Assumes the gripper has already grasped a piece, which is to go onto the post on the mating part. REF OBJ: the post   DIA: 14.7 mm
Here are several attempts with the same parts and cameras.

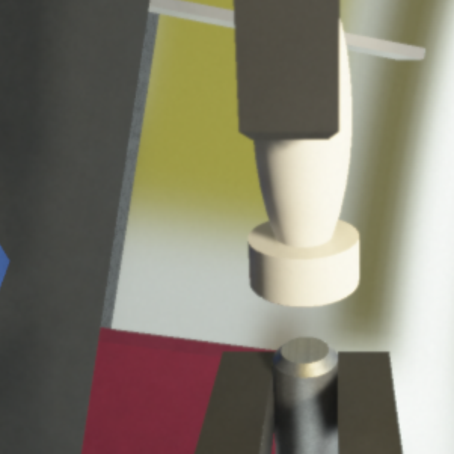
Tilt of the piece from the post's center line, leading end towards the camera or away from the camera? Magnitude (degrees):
0°

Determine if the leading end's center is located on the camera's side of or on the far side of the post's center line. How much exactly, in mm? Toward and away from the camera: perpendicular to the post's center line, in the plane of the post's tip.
0 mm

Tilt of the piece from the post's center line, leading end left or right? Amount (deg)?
0°

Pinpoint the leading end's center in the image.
(304, 280)

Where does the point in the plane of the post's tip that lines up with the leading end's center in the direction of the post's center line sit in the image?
(305, 349)

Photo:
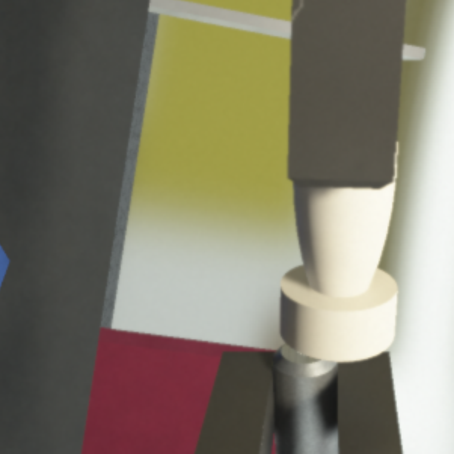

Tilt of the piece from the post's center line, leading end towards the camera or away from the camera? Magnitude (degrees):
Towards, 2°

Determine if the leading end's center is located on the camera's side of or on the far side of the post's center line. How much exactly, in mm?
Camera's side, 9 mm

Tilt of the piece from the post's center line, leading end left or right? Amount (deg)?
Left, 2°

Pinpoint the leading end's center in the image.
(336, 330)

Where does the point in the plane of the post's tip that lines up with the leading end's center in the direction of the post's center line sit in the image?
(336, 374)

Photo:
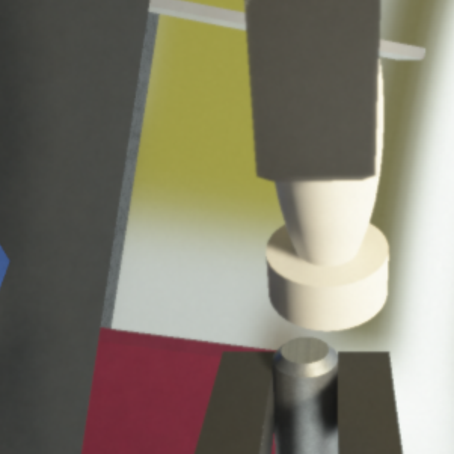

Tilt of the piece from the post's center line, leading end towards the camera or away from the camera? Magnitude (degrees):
Away, 12°

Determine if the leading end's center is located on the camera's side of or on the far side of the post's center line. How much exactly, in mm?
Camera's side, 11 mm

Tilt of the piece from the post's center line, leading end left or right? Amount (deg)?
Right, 1°

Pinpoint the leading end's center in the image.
(327, 290)

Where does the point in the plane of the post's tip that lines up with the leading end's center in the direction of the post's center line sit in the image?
(328, 378)

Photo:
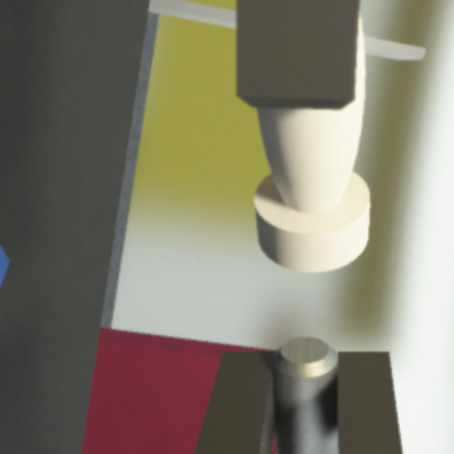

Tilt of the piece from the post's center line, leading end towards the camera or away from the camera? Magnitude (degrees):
Away, 19°

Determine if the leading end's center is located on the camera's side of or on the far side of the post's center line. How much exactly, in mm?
Far side, 1 mm

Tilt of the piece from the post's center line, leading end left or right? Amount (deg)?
Right, 1°

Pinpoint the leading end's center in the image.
(312, 233)

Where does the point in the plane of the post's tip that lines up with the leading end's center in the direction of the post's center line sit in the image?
(314, 347)
